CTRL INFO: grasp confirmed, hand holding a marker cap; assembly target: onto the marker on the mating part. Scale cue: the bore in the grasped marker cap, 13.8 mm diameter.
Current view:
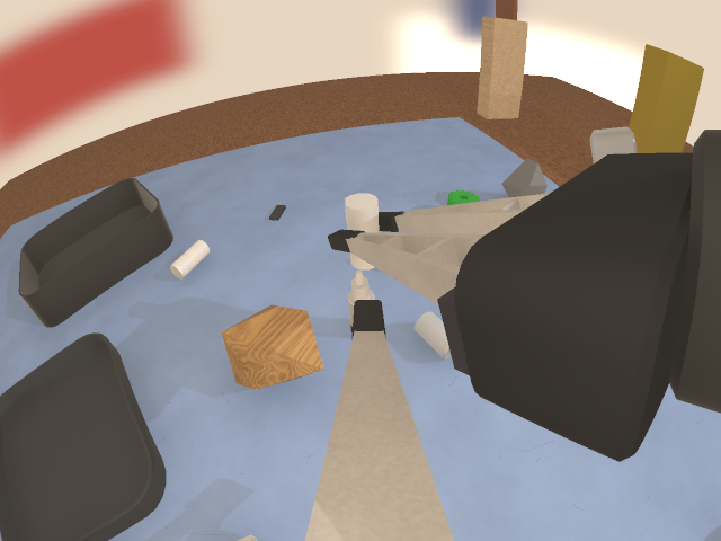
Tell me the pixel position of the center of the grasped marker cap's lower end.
[365, 260]
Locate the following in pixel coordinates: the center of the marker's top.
[359, 272]
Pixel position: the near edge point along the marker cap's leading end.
[366, 270]
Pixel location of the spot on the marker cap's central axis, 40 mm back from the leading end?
[361, 204]
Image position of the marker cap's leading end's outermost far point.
[364, 251]
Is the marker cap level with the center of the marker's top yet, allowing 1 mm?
No
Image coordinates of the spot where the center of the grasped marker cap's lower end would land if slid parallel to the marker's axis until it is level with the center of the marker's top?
[366, 273]
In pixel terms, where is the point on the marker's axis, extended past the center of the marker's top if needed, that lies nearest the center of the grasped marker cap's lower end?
[357, 259]
